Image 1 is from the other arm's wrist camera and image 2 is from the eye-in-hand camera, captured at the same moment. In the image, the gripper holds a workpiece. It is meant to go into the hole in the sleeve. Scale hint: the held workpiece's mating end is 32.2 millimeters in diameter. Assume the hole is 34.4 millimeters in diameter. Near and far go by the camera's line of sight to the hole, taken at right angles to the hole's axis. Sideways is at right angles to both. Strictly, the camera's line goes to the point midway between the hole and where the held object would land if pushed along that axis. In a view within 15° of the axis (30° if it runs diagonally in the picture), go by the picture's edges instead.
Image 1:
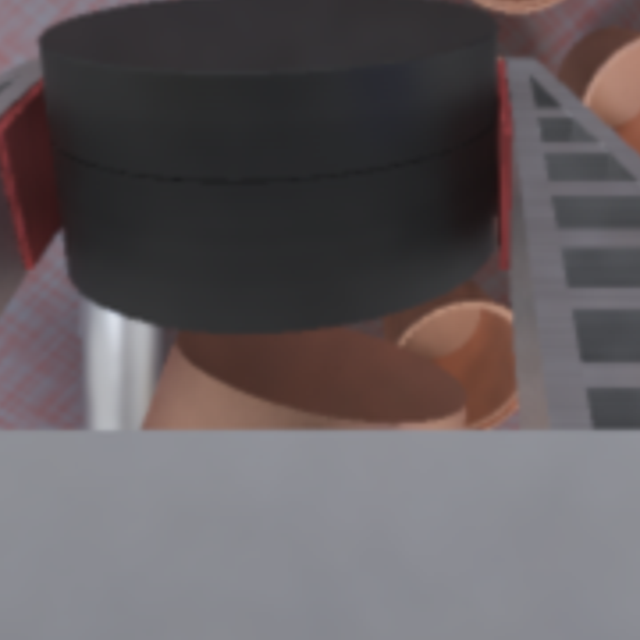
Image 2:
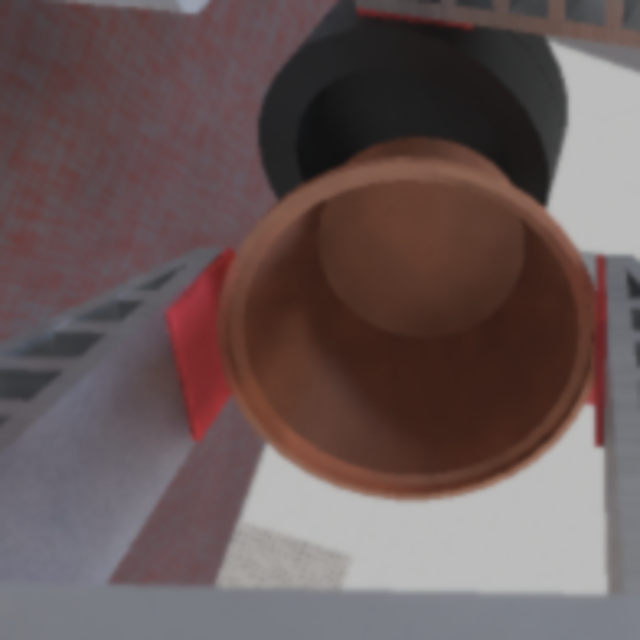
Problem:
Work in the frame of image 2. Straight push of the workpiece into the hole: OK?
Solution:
No. Tilt the workpiece's back end 6° left and 19° away from the camera, pivoting on its leading end. Shift the workpiece 7.1 mm left and 1.3 mm toward the camera. Then slide it straight in.
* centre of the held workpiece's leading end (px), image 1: [325, 363]
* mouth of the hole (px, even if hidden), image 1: [288, 235]
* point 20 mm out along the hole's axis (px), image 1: [297, 393]
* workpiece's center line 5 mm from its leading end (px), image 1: [314, 406]
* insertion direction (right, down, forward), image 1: [0.00, -0.96, -0.29]
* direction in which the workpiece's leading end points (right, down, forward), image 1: [0.24, -0.97, -0.05]
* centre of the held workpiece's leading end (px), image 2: [423, 244]
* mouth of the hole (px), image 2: [403, 172]
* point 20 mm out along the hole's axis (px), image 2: [366, 246]
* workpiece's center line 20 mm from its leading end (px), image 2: [418, 300]
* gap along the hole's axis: 12.7 mm
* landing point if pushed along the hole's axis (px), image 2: [442, 198]
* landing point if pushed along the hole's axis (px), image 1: [320, 256]

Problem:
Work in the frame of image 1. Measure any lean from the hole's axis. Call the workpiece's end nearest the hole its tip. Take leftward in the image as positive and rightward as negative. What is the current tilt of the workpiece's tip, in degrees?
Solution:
-16°
